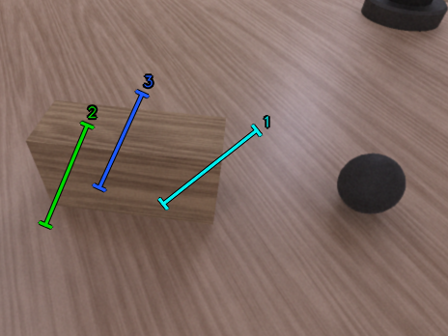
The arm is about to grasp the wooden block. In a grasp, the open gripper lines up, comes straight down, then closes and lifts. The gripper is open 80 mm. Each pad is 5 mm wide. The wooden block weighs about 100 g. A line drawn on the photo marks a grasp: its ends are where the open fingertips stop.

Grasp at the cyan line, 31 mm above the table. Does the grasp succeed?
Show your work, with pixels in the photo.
Open fingertips: (163, 203) and (256, 130)
Way in: clear.
The fingers overlap it by 17 mm from their tips.
They meet a corner or a slope.
That's too steep for friction to hold.
Answer: No.
